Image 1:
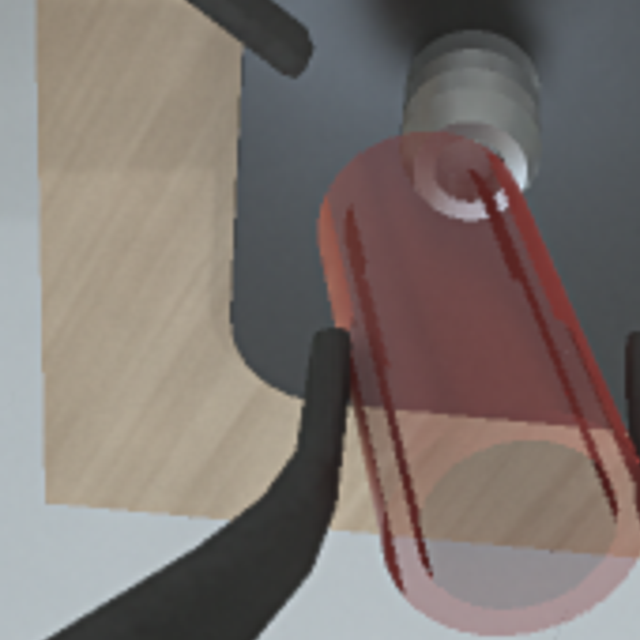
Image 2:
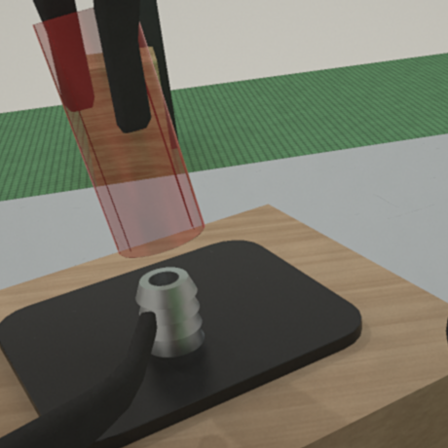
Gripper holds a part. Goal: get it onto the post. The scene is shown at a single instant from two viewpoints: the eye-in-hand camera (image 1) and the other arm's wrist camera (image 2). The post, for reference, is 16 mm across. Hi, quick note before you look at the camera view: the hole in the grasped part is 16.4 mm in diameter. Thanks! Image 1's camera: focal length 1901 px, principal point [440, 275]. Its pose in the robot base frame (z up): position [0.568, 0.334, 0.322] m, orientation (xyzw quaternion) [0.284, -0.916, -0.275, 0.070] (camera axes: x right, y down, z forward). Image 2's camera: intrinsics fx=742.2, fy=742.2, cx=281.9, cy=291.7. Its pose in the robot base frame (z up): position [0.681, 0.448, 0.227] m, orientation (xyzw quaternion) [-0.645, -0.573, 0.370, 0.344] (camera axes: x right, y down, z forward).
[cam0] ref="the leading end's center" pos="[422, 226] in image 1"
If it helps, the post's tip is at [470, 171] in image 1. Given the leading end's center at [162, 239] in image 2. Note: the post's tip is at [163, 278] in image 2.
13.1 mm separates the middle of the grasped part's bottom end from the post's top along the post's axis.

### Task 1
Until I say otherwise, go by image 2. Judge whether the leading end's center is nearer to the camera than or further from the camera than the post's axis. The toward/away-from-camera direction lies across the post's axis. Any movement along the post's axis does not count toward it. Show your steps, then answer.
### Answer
Image 2: leading end at [162, 239], post at [163, 278]
Image 1: leading end at [422, 226], post at [470, 171]
Let g be the gap along the axis, d the offset away from image 2's camera, and s the offset to the right in image 2
s ≈ 1.4 mm
In image 2 it looks 9.5 mm out along the axis: 0.89 g + 0.45 d = 9.5
In image 1 it looks -4.9 mm across the axis (right is positive): 0.91 d - 0.41 s = -4.9
Solving: g = 13.1 mm, d = -4.8 mm
Answer: nearer
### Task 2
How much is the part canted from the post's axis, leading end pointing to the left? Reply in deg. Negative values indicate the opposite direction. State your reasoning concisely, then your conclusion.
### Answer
Leading end at [162, 239]
50 mm back along its center line: [88, 28]
If it were straight, that would be at [123, 24]
The difference has a component of 35.8 px to the left
At about 4.76 px/mm, that's 35.8 / 4.76 = 7.5 mm
Its tail end leans asin(7.5 / 50) = 9° that way, so its leading end points to the right
Answer: -9
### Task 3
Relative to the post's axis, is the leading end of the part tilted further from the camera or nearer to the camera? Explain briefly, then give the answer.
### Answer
If it were straight, the part would be seen about 66° from end-on
It's seen about 73° from end-on
Its tail end leans 73 - 66 = 7° further from the camera, so its leading end points nearer to the camera
Answer: nearer
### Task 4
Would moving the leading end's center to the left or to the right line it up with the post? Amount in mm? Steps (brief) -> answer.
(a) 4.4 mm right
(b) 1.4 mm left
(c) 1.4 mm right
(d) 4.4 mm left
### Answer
Leading end at [162, 239], post at [163, 278]
Gap along the axis ≈ 13.1 mm
Pushed straight on, it lands at [170, 286]
Its miss has a component of 5.4 px to the right
Scale that way ≈ 3.97 px/mm
Offset = 5.4 / 3.97 = 1.4 mm
Answer: b
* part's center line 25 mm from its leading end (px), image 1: [460, 346]
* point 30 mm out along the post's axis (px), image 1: [465, 325]
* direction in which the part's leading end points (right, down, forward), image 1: [-0.15, -0.47, 0.87]
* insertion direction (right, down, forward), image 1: [0.03, -0.54, 0.84]
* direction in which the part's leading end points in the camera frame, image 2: [0.25, 0.88, 0.39]
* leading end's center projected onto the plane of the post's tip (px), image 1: [426, 164]
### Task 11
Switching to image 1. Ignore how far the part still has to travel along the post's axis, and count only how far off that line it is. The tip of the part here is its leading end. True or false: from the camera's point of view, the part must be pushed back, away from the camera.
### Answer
True
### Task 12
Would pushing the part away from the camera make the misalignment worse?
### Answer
No
